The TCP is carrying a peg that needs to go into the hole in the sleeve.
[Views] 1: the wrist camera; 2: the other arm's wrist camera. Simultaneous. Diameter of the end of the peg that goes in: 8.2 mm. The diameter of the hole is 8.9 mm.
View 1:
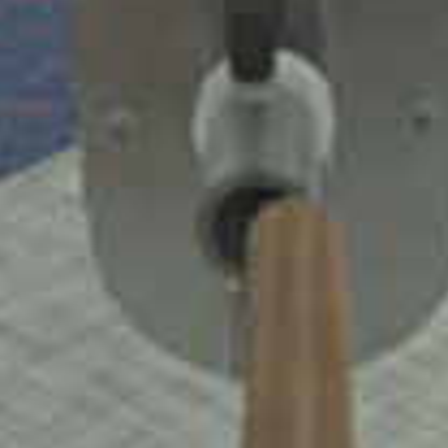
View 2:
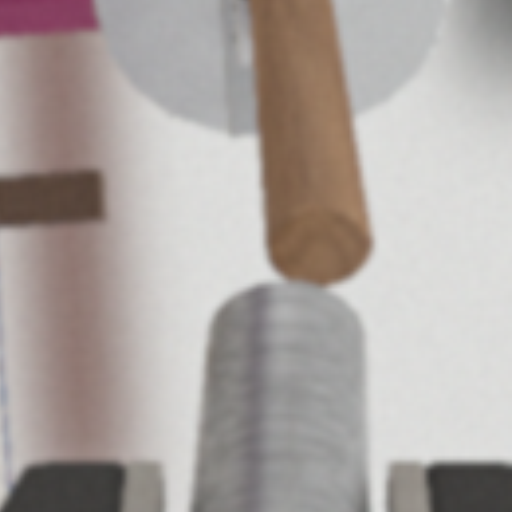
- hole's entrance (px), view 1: [258, 228]
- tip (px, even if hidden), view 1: [295, 236]
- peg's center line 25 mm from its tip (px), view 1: [297, 409]
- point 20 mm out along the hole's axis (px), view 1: [252, 337]
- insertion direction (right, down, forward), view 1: [-0.01, -0.54, 0.84]
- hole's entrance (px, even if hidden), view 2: [286, 343]
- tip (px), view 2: [319, 249]
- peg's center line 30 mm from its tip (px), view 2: [296, 48]
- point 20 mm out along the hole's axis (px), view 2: [292, 184]
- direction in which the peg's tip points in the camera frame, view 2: [0.05, 0.61, -0.79]
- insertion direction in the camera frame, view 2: [-0.03, 0.60, -0.80]
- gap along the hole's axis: 7 mm
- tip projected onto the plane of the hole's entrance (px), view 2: [319, 306]
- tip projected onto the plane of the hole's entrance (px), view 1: [295, 204]

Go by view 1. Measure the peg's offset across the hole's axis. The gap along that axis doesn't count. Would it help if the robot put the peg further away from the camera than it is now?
Yes

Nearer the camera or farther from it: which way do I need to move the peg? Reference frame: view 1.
Farther from it.

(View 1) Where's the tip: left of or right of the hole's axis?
right

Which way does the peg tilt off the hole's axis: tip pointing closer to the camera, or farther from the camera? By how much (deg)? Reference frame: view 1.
closer, 4 degrees

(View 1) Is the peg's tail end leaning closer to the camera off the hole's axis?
no
